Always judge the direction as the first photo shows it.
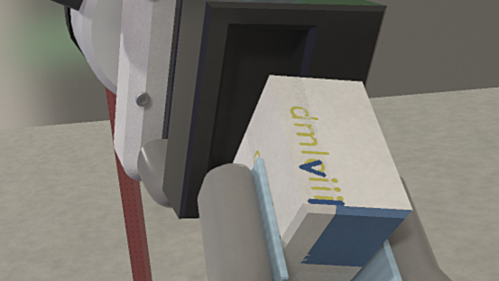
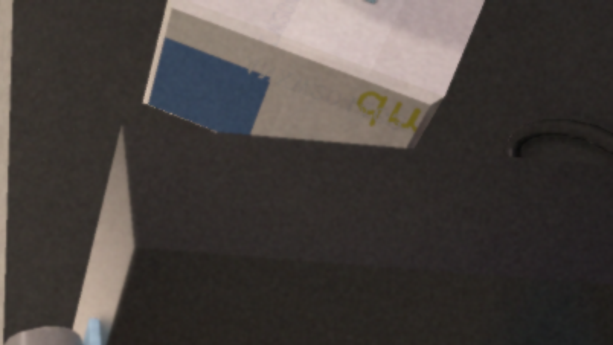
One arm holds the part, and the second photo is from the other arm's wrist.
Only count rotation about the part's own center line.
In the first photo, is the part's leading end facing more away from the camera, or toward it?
away

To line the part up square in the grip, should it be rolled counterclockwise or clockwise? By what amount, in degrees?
0.5° counterclockwise
